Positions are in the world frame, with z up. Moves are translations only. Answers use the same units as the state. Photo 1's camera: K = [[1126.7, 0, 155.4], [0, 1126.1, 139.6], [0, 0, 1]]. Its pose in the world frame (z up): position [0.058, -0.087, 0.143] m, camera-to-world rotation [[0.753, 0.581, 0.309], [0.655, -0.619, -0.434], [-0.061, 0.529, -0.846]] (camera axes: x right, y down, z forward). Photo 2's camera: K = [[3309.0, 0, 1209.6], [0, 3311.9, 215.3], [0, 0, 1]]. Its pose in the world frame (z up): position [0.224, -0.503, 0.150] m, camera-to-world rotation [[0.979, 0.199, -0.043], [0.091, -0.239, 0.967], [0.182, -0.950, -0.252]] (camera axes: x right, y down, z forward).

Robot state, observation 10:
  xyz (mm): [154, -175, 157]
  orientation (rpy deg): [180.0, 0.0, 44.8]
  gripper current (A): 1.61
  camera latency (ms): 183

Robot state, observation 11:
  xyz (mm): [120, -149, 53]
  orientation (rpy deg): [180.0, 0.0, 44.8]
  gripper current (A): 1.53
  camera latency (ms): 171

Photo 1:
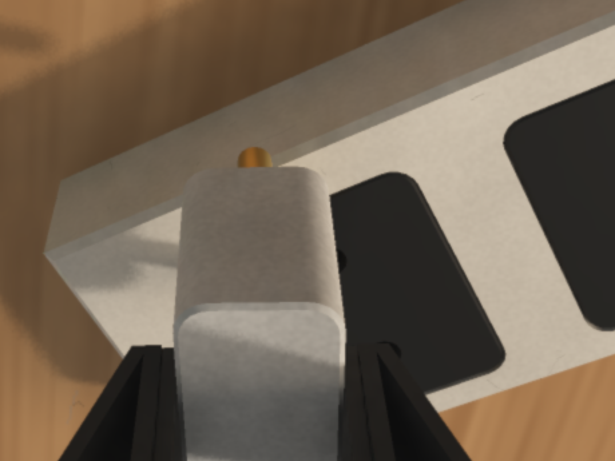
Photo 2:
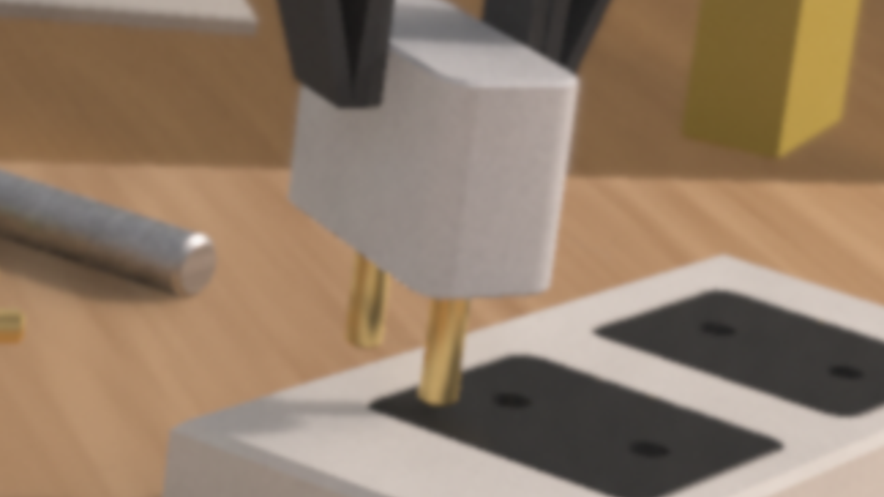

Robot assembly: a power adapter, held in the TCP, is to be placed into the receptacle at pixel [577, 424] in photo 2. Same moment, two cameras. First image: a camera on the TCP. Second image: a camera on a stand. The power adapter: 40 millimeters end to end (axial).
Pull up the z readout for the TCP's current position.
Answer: 53 mm
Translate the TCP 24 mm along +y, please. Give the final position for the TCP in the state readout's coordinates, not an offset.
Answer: [120, -125, 53]
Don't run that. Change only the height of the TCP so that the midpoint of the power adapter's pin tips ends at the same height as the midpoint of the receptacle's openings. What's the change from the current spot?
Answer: [0, 0, -1]
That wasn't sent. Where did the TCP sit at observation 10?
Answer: [154, -175, 157]
